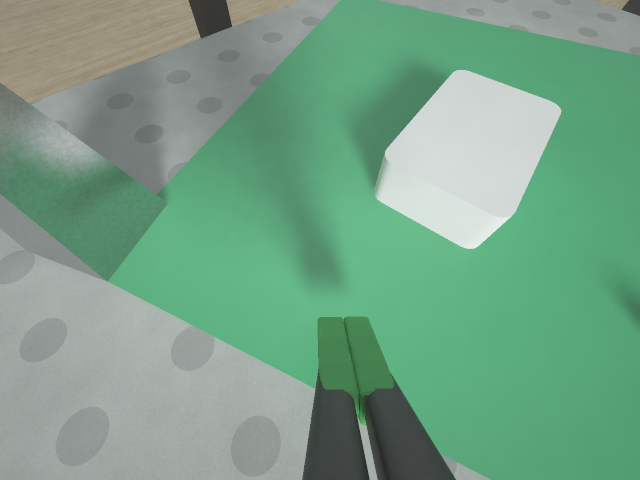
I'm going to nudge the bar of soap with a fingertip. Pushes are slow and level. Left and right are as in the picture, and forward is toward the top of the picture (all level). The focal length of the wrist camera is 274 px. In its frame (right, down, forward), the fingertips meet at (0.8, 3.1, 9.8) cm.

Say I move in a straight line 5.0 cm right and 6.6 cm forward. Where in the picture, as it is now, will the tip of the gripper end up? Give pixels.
(441, 185)

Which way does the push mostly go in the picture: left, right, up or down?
up

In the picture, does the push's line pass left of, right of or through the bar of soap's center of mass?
Through it

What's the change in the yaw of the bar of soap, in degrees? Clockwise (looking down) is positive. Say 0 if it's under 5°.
0

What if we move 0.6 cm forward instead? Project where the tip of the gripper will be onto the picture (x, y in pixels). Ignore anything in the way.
(342, 312)
